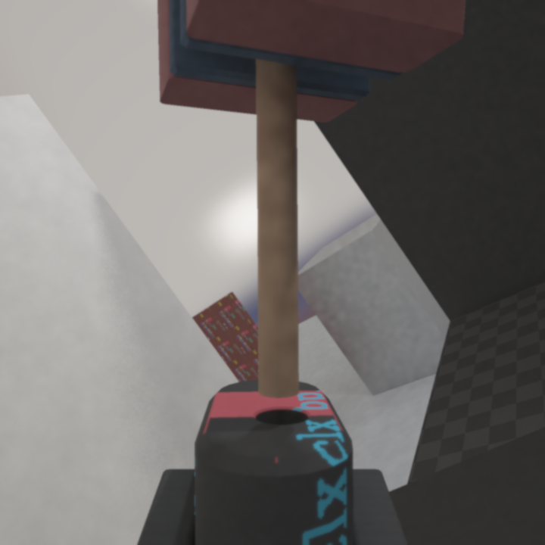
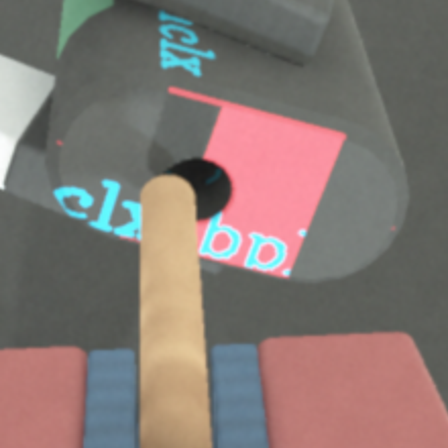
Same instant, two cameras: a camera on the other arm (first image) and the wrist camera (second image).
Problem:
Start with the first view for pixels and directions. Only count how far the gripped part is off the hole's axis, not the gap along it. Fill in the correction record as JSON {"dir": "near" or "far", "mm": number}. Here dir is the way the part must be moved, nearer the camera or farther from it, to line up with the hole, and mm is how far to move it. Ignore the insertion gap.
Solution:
{"dir": "far", "mm": 2.7}
